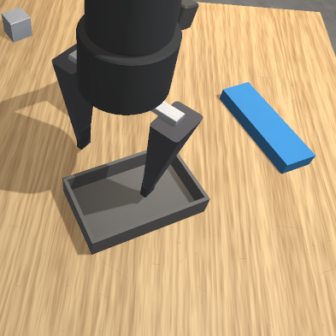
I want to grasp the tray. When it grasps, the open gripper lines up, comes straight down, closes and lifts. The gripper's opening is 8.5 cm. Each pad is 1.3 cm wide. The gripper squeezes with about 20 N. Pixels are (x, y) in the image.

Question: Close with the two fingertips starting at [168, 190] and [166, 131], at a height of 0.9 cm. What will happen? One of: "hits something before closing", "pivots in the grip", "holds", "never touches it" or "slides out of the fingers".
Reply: holds
